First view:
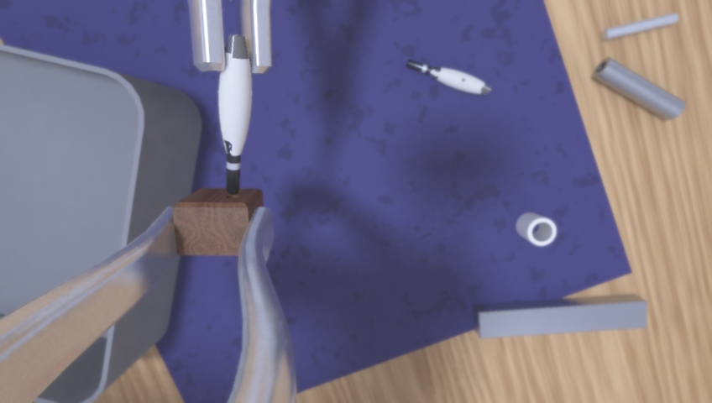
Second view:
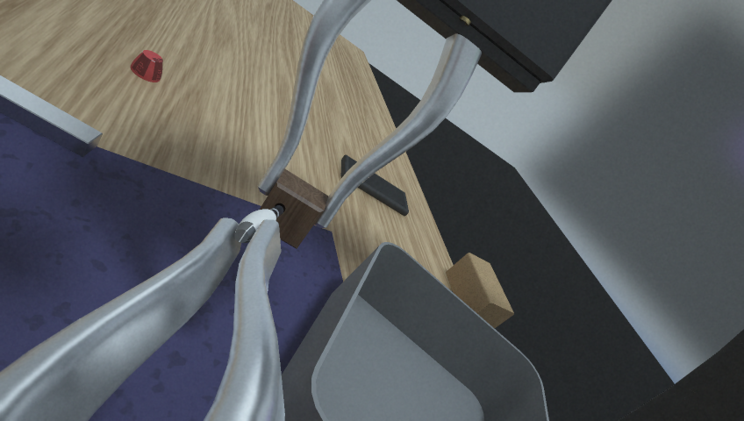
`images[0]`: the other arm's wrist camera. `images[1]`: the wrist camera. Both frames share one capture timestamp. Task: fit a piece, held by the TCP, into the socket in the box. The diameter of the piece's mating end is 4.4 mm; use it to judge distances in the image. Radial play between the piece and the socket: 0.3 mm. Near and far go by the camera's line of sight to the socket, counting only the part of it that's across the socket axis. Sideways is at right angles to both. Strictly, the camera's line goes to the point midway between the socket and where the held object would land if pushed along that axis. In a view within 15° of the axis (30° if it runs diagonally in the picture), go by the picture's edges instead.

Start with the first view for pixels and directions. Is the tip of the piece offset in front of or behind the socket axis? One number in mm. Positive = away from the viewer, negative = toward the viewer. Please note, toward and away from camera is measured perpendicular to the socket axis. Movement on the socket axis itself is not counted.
0.1
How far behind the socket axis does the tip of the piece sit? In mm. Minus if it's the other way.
0.1
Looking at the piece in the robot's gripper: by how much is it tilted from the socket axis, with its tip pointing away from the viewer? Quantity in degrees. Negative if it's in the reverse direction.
15.1
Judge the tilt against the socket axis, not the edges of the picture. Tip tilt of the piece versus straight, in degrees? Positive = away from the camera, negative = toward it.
+15.1°
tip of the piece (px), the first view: (232, 192)
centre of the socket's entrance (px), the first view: (233, 196)
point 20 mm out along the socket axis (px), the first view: (229, 138)
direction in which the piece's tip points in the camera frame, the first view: [-0.17, 0.88, 0.45]
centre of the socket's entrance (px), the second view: (279, 208)
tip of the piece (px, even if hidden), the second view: (279, 209)
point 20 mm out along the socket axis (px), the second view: (268, 229)
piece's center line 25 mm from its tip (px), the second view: (263, 220)
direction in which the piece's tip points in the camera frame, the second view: [0.01, -0.16, 0.99]
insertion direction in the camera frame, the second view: [0.03, -0.43, 0.90]
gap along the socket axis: 1.5 mm
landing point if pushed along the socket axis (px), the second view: (279, 208)
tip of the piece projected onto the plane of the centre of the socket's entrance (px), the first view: (233, 196)
